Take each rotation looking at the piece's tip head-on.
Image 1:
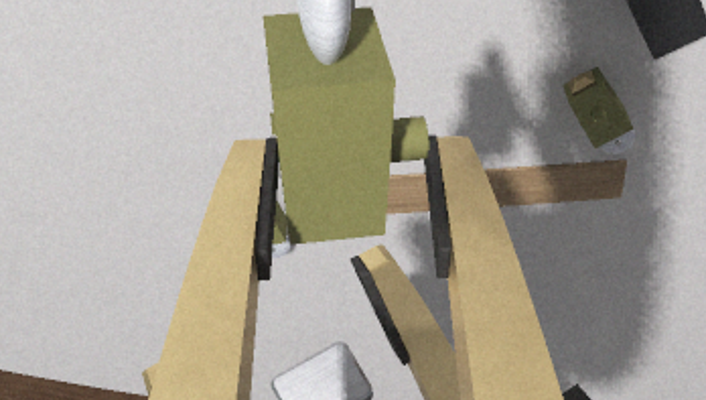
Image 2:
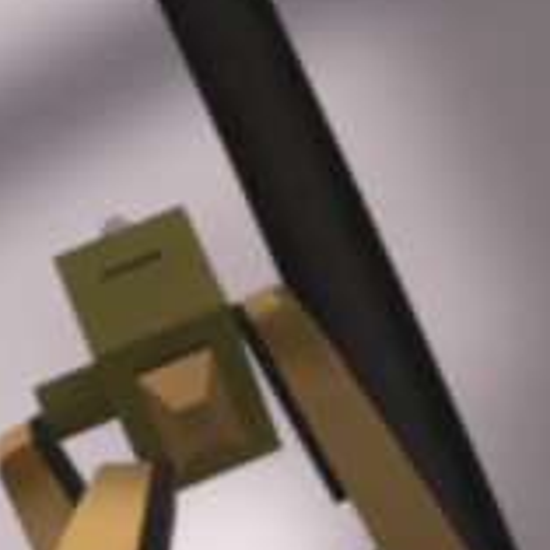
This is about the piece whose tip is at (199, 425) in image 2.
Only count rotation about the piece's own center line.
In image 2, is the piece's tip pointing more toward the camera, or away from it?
toward
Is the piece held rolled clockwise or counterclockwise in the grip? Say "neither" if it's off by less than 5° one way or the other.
clockwise
